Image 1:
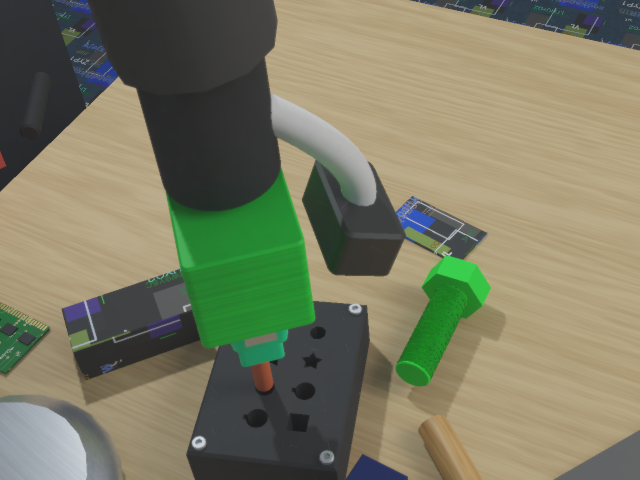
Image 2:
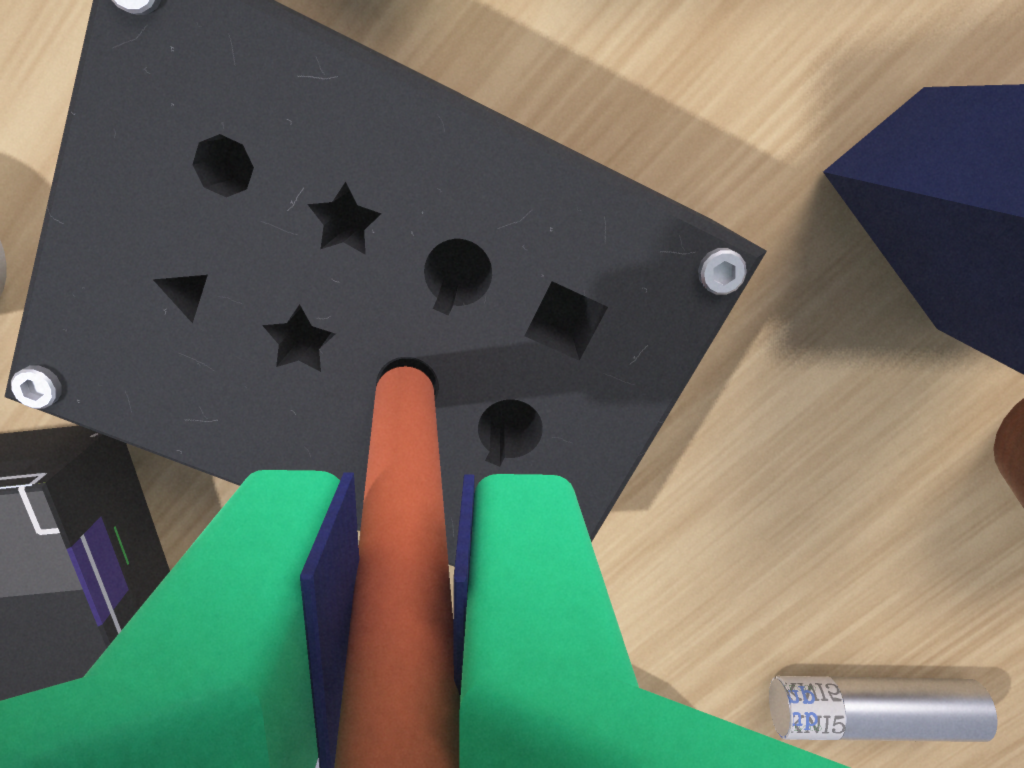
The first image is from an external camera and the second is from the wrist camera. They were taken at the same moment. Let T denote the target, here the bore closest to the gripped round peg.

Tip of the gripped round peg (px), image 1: (264, 383)
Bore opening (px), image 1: (264, 387)
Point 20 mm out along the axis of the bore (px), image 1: (259, 363)
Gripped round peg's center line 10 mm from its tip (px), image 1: (262, 373)
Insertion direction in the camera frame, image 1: [0.08, 0.68, 0.73]
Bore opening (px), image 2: (407, 386)
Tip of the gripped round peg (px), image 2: (404, 393)
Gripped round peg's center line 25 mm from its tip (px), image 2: (404, 471)
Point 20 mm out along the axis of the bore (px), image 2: (389, 441)
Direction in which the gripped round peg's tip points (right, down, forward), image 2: [-0.13, -0.38, 0.92]
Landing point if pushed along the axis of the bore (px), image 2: (407, 385)
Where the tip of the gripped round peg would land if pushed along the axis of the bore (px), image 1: (265, 387)
